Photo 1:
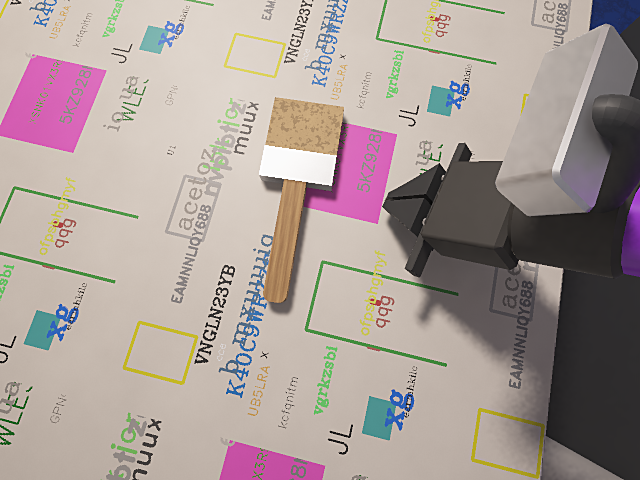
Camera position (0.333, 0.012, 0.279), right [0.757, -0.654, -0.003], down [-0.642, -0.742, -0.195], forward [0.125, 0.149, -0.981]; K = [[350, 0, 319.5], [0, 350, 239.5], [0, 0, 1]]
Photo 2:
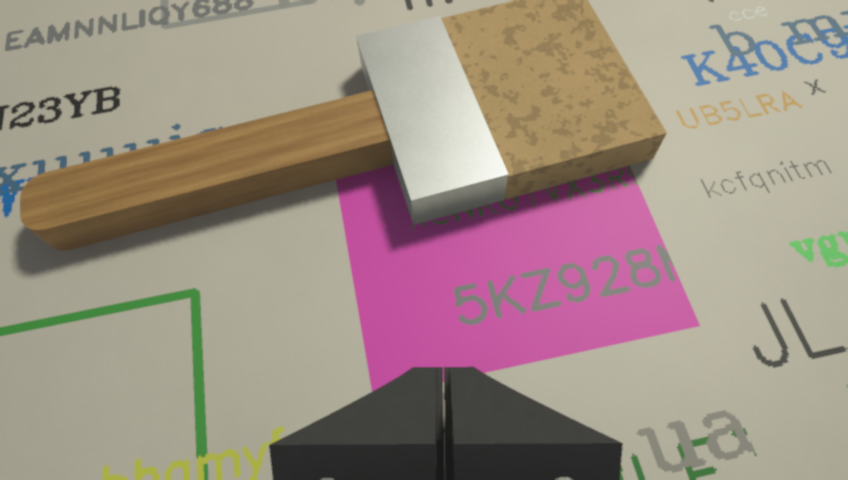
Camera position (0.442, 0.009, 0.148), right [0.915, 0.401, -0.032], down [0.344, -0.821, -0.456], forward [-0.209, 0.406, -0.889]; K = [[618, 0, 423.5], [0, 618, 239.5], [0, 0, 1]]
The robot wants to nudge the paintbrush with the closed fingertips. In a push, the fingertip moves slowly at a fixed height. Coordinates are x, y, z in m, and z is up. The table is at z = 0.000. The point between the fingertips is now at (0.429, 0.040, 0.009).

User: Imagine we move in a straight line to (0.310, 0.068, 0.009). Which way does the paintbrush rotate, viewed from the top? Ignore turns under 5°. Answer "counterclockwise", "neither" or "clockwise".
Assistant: clockwise

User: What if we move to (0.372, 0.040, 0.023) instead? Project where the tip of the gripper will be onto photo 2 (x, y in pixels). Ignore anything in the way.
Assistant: (208, 275)

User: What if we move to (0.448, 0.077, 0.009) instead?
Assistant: (577, 282)
